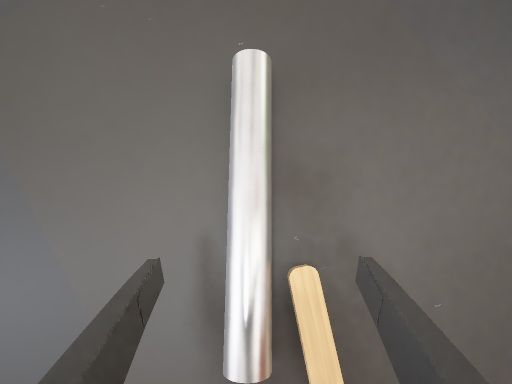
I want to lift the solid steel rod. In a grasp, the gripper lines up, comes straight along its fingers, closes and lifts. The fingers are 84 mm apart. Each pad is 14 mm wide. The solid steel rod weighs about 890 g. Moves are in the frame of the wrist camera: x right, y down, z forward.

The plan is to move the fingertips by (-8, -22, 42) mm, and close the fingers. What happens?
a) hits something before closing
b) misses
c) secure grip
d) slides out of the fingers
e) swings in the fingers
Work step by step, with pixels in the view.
Open fingertips: (173, 212) and (317, 210)
Their height above the table: 26 mm
Way in: clear.
The fingers overlap it by 6 mm from their tips.
They meet a corner or a slope.
That's too steep for friction to hold.
Answer: d

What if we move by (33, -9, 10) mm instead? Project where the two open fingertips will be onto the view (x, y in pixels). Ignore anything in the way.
(239, 245) and (419, 243)

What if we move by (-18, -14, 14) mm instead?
(135, 233) and (309, 231)

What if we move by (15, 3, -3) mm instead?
(194, 280) and (395, 278)

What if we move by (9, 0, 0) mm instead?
(182, 270) and (377, 268)
